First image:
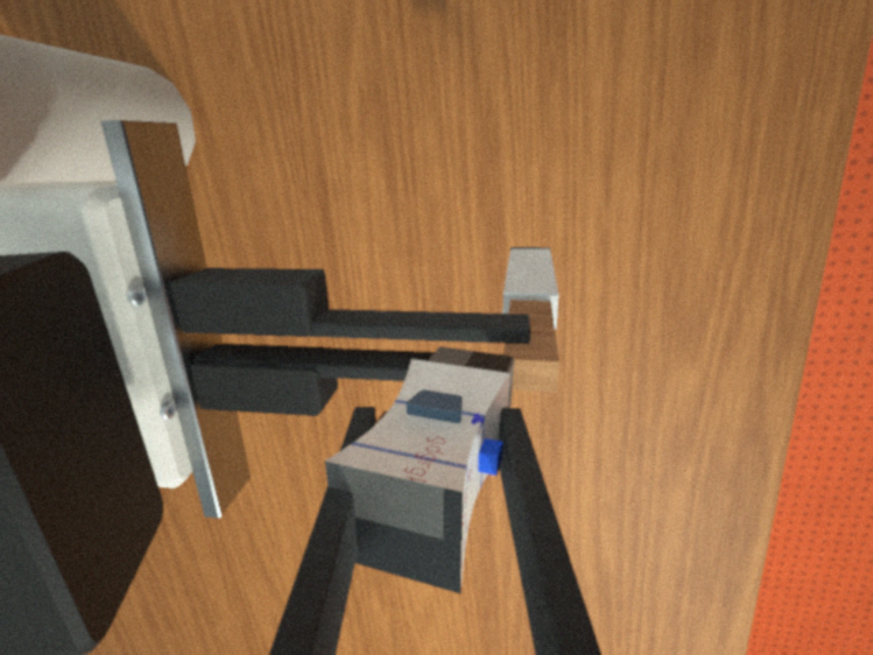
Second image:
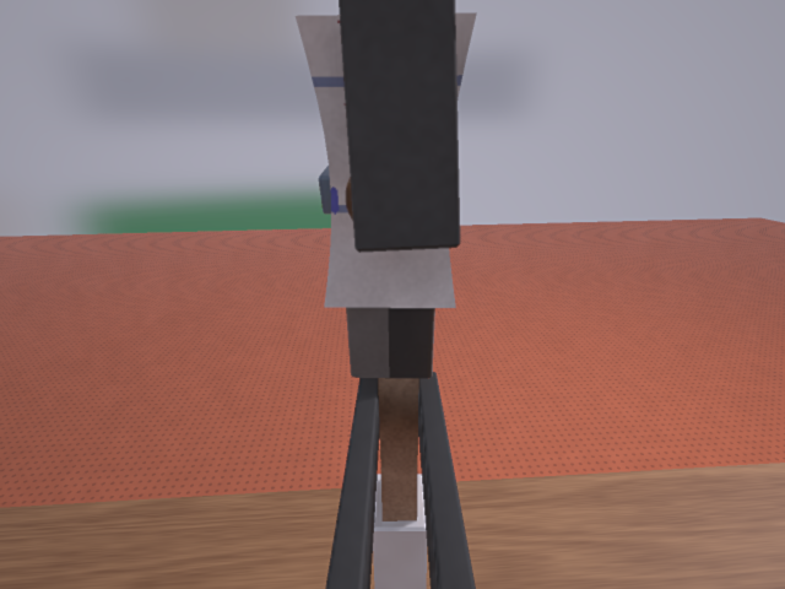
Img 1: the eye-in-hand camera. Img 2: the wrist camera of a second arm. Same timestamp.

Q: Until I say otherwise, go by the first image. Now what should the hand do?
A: Tilt the grasped attachment's back end 7.7 deg to the right, pivoting on its leading end. Move the grasped attachment 12.8 mm to the right. Then push it straight on.
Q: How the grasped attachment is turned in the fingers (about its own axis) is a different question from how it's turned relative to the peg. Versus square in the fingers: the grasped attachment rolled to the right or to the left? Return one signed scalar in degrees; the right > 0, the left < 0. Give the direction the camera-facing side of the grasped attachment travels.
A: -0.5
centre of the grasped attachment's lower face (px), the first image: (474, 376)
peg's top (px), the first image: (529, 375)
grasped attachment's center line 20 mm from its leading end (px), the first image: (450, 422)
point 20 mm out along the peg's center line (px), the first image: (530, 422)
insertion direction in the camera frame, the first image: [0.18, -0.36, 0.91]
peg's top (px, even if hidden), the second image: (398, 333)
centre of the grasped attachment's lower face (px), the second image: (392, 346)
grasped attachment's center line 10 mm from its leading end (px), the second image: (392, 296)
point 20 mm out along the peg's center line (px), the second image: (397, 238)
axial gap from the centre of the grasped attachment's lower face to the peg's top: 3.6 mm
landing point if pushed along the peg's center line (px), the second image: (393, 364)
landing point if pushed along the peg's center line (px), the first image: (476, 369)
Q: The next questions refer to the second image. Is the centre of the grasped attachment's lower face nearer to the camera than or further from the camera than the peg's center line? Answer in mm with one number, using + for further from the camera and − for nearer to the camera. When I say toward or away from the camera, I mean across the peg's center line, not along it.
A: -12.7
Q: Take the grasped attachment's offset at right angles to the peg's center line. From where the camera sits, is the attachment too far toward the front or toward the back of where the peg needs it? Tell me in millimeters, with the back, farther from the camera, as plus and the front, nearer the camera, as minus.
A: -12.7 mm
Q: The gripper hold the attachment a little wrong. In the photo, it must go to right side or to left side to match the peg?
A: Right side
